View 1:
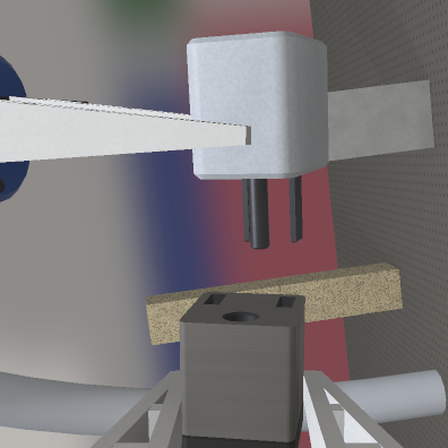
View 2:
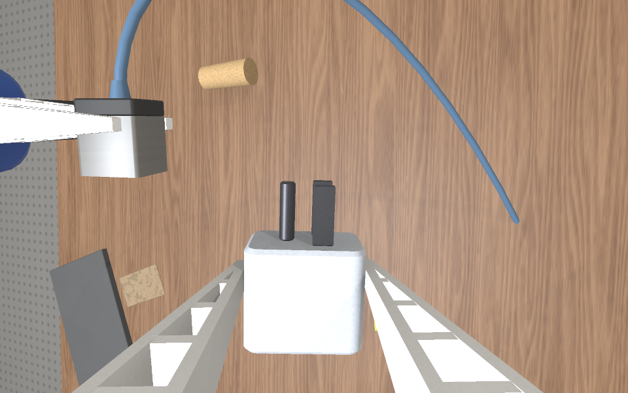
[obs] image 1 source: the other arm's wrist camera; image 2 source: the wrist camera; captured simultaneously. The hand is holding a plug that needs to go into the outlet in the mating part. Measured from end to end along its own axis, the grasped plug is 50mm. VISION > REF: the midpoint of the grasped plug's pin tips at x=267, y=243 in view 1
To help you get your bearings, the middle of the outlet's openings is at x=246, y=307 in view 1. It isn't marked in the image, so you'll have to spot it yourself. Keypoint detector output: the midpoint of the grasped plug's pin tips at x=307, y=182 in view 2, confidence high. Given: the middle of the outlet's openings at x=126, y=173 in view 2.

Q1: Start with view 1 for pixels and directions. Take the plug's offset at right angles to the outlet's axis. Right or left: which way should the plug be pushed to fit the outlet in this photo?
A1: It should be pushed to the left.
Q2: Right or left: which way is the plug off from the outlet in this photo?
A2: It's off to the right.
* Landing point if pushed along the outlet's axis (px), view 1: x=267, y=245
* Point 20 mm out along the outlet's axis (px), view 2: x=130, y=229
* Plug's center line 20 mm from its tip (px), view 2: x=305, y=245
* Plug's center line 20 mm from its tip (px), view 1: x=264, y=165
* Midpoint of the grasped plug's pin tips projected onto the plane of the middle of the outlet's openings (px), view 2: x=307, y=181
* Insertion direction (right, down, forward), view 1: [0.00, 0.98, 0.21]
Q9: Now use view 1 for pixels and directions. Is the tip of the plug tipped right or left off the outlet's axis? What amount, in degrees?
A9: 2° right
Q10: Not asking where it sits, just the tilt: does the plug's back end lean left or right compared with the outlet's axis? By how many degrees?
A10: 2° left
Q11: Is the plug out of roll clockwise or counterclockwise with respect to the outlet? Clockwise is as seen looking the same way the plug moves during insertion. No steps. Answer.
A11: Clockwise
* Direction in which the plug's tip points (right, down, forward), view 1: [0.04, 0.98, 0.22]
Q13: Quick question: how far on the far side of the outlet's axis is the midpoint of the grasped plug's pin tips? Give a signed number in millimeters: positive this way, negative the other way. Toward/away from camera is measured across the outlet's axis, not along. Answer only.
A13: 64
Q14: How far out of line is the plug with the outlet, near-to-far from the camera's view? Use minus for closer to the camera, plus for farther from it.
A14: +64 mm
